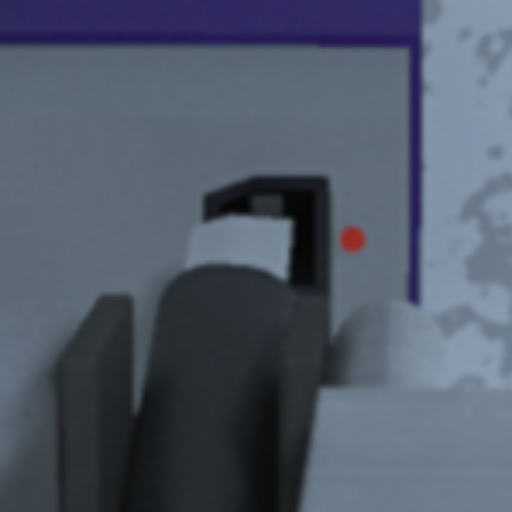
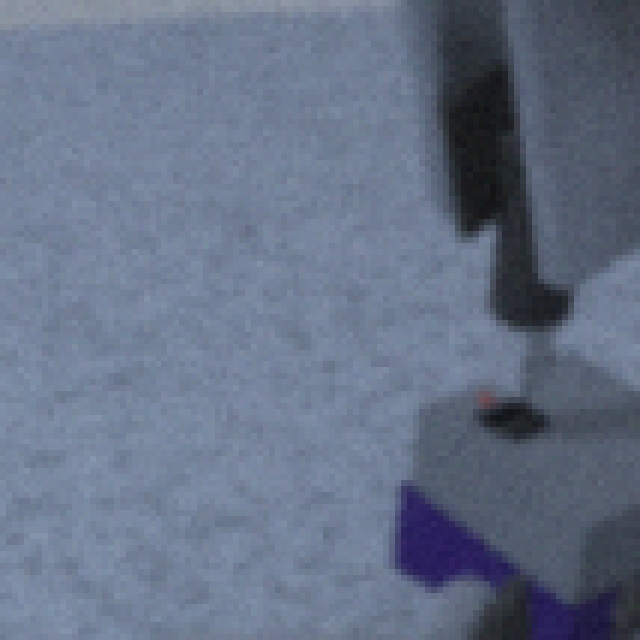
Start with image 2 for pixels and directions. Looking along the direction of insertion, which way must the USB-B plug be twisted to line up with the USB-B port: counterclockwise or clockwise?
counterclockwise
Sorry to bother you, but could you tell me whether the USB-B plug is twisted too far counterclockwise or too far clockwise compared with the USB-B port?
Clockwise
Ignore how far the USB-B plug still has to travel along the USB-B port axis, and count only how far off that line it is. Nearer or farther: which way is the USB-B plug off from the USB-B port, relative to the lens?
Nearer
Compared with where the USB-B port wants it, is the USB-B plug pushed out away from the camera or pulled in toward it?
Pulled in
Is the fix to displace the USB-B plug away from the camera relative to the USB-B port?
Yes
